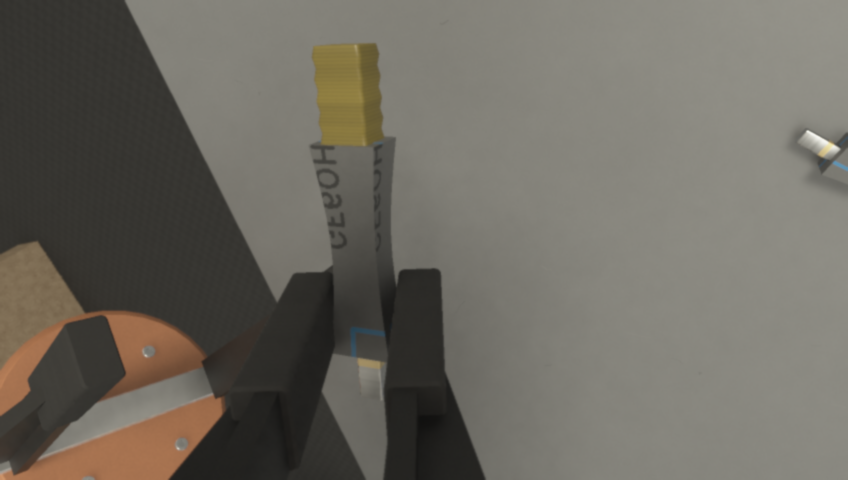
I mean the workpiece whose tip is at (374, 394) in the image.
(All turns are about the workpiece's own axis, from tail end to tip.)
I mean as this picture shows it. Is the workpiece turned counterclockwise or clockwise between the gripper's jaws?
clockwise
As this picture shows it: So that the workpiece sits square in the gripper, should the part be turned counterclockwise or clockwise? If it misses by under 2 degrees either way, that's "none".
counterclockwise
